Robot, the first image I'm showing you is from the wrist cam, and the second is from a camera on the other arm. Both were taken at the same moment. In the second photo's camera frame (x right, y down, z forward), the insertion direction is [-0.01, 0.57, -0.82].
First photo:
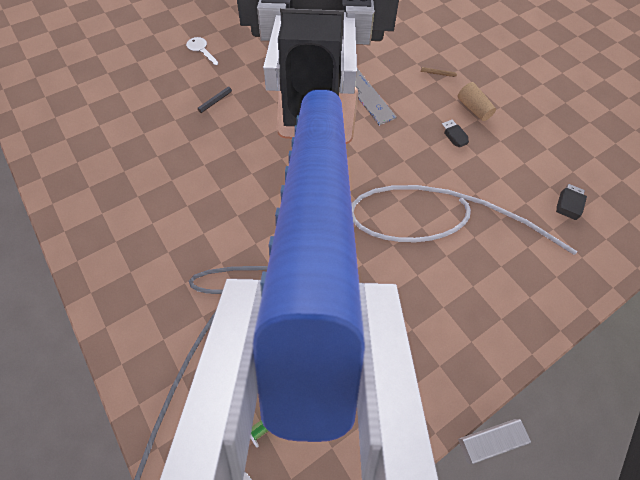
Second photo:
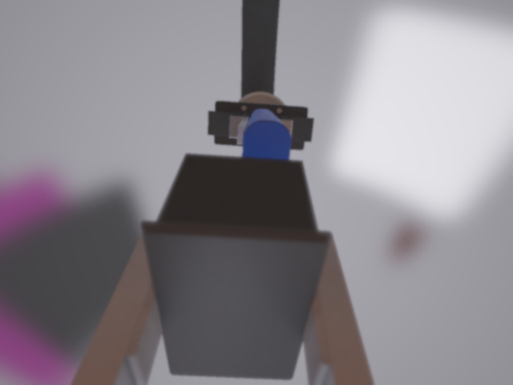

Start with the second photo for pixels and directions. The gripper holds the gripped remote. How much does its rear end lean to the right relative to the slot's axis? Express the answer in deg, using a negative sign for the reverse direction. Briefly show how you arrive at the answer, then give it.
Tip at (265,169)
50 mm back along its center line: (263,148)
If it were straight, that would be at (264,119)
The difference has a component of 0.2 px to the right
At about 1.96 px/mm, that's 0.2 / 1.96 = 0.1 mm
Its rear end leans asin(0.1 / 50) = 0° that way
Answer: 0
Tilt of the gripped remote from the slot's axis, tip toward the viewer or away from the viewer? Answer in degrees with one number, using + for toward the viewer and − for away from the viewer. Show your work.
Tip at (265,169)
50 mm back along its center line: (263,148)
If it were straight, that would be at (264,119)
The difference has a component of 27.5 px away from the viewer
At about 1.83 px/mm, that's 27.5 / 1.83 = 15.0 mm
Its rear end leans asin(15.0 / 50) = 17° that way, so its tip points toward the viewer
Answer: 17
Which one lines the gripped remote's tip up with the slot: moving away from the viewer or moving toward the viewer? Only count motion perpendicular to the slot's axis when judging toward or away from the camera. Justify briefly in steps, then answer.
Tip at (265,169), slot at (241,228)
Gap along the axis ≈ 32.5 mm
Pushed straight in, it lands at (266,227)
Its miss has a component of 2.0 px toward the viewer
Scale that way ≈ 2.7 px/mm
Offset = 2.0 / 2.7 = 0.7 mm
Answer: away
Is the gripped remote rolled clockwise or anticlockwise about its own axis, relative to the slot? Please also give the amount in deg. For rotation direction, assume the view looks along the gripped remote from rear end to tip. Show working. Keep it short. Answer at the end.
Across its tip, its midline runs from (243,167) to (287,170)
Matched to the slot, that would run from (243,167) to (287,170)
So it's rolled about 0°
Answer: 0 degrees
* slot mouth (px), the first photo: (309,87)
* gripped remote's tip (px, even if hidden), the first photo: (321,131)
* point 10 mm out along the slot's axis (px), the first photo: (308,99)
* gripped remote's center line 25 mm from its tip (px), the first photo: (320,153)
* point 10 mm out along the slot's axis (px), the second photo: (242,207)
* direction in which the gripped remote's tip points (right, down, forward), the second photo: [0.00, 0.30, -0.95]
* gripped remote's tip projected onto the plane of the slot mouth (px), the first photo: (323,90)
